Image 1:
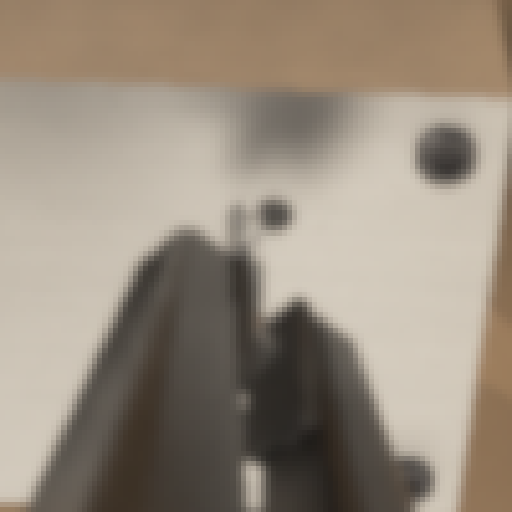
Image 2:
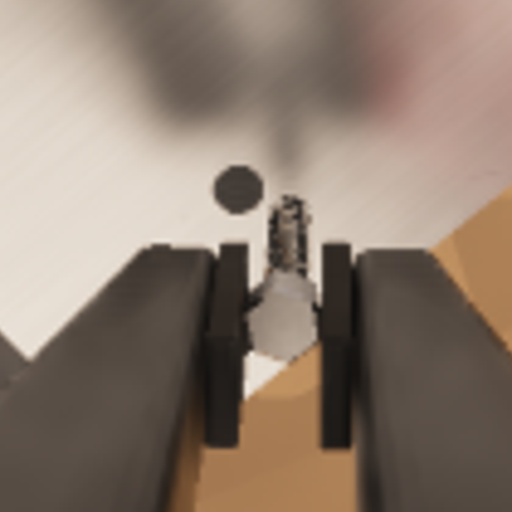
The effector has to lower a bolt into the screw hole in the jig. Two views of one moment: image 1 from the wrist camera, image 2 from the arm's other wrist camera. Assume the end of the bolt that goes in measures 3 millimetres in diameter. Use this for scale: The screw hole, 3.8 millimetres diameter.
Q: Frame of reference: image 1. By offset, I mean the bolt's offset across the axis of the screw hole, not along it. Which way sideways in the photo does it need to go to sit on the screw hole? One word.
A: right

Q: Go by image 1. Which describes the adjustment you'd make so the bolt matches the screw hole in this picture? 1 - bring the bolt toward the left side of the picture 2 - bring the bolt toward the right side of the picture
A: 2

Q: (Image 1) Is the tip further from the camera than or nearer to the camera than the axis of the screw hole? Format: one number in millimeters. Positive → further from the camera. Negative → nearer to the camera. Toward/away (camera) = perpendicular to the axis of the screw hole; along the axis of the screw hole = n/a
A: -2.6

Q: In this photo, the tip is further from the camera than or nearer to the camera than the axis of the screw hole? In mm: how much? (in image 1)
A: Nearer, 2.6 mm
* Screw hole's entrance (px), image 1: [273, 215]
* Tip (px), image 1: [244, 212]
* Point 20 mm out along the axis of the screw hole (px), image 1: [272, 351]
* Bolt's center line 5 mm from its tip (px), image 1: [244, 248]
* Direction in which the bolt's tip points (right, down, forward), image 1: [-0.01, -0.66, 0.75]
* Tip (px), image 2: [290, 213]
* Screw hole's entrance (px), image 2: [238, 190]
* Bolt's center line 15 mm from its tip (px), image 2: [284, 303]
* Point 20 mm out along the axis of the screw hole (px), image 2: [243, 320]
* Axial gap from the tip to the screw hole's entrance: 3.6 mm
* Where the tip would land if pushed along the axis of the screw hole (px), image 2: [288, 192]
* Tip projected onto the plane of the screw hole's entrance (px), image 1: [245, 190]

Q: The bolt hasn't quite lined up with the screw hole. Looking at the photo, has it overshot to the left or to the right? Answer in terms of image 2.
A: It has overshot to the right.
